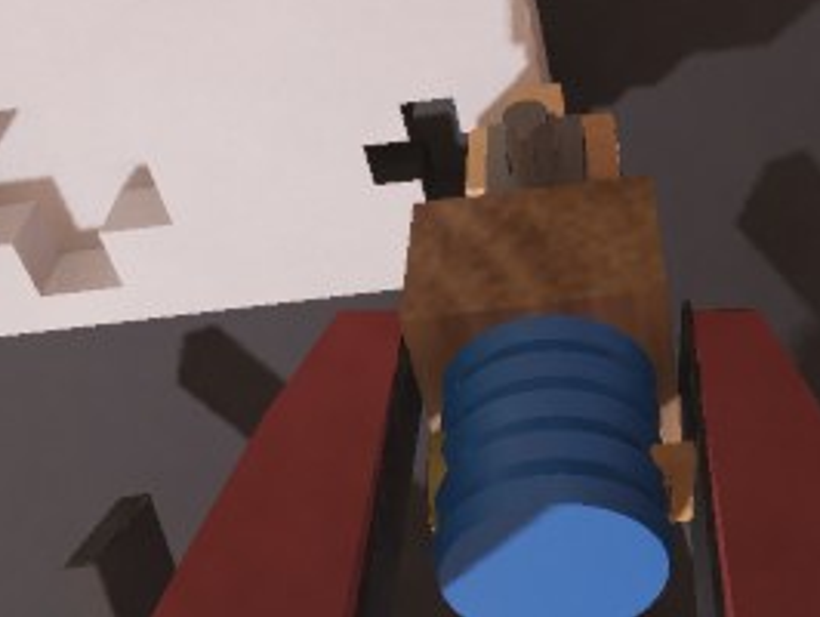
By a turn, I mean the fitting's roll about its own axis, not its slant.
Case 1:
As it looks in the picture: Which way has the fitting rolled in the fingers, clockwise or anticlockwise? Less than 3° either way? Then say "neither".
Anticlockwise
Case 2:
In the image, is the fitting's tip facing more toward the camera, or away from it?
Away
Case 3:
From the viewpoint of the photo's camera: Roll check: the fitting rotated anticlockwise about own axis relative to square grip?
Yes
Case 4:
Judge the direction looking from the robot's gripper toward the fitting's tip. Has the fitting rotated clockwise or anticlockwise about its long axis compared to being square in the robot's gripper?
Anticlockwise
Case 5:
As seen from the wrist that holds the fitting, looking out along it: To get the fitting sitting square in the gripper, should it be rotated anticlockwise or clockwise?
Clockwise
